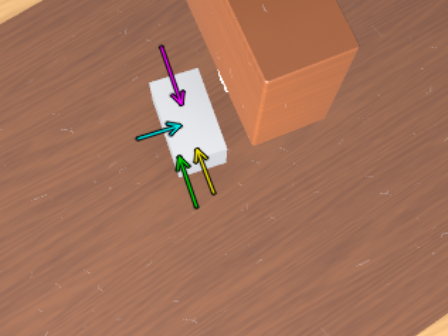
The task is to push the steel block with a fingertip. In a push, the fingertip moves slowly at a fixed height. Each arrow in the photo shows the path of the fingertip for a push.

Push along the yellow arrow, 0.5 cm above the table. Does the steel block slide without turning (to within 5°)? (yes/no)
yes
